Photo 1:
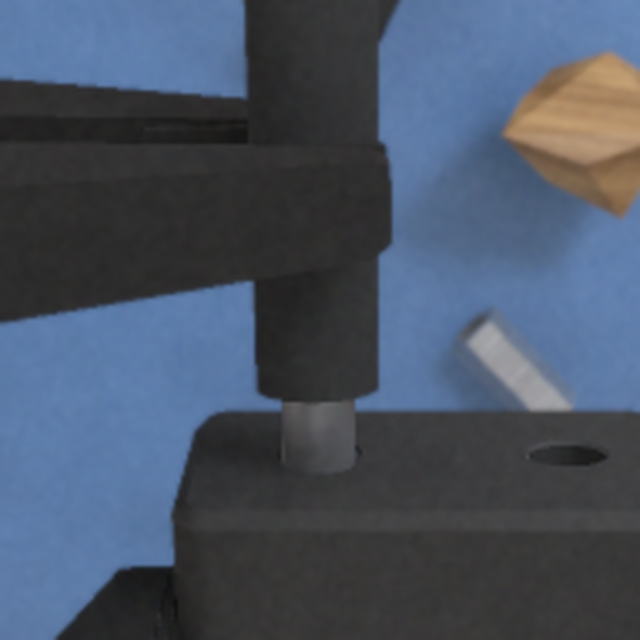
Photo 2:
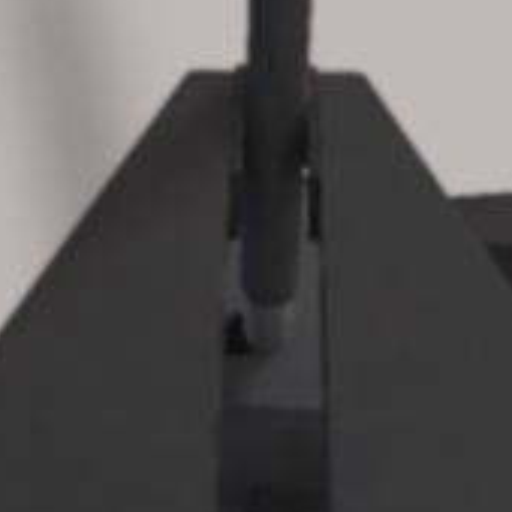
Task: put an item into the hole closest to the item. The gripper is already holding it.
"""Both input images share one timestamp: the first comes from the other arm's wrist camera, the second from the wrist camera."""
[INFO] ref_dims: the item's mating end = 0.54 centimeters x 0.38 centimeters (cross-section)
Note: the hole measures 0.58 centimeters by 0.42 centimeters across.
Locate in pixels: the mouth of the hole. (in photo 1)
(319, 453)
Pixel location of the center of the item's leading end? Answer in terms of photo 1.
(319, 463)
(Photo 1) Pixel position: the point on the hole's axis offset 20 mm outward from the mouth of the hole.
(311, 190)
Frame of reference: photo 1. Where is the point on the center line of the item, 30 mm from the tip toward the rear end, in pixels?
(312, 52)
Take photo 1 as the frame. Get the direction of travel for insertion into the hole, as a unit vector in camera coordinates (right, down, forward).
[0.00, 0.90, 0.44]
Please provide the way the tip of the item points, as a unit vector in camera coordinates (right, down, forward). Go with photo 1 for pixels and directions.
[-0.01, 0.89, 0.45]
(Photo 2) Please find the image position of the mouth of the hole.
(240, 332)
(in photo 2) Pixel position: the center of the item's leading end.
(267, 332)
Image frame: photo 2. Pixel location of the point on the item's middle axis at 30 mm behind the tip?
(278, 31)
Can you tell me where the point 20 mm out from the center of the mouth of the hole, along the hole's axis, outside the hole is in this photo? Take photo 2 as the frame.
(241, 140)
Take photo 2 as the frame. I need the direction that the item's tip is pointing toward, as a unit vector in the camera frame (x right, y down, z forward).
[-0.03, 0.89, 0.46]
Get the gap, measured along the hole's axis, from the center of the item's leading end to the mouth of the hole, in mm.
0.2 mm
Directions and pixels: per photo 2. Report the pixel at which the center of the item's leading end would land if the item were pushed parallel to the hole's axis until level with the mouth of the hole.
(267, 334)
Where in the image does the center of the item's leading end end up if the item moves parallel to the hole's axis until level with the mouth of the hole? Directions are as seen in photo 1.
(319, 466)
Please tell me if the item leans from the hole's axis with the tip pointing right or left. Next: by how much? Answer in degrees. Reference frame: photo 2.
left, 1°
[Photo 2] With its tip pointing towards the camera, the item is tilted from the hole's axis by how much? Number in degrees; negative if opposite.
1
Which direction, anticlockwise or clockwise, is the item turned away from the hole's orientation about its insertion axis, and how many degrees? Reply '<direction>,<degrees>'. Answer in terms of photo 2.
anticlockwise,7
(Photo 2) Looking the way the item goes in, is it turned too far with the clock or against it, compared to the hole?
Against it
